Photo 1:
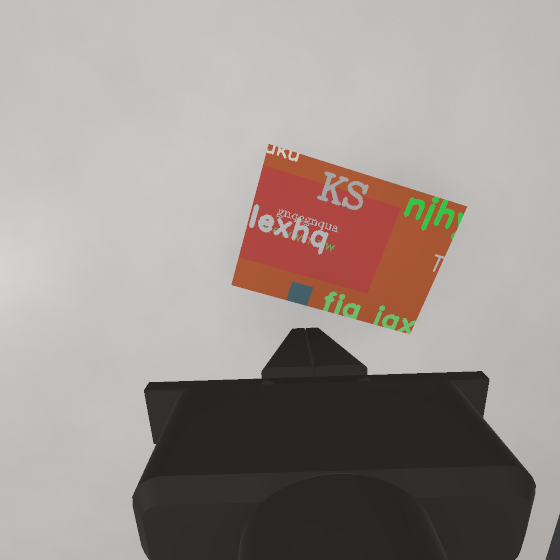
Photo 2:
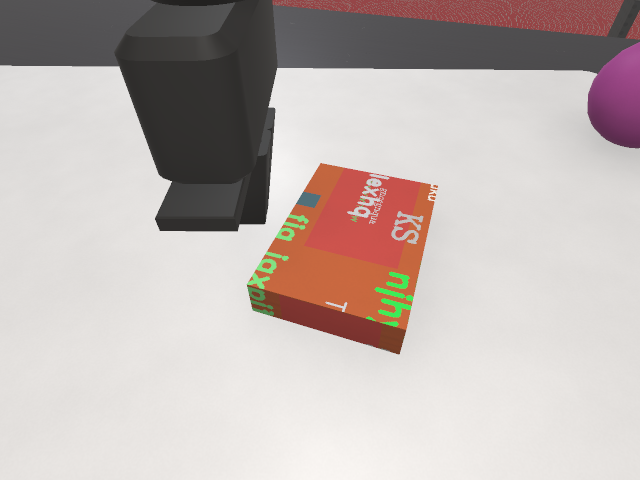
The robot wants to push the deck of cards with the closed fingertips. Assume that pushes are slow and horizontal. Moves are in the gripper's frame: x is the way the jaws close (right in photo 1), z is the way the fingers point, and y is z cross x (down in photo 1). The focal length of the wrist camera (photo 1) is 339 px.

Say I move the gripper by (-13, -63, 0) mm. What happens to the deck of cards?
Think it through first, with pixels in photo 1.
The push goes from (305, 343) to (274, 221).
In photo 1, it goes mostly up.
The center of mass is at (341, 243).
The push's line passes left of the center of mass.
Pushing up, left of the center of mass, turns it clockwise.
Answer: It slides, and turns clockwise by about 40° (seen from above).
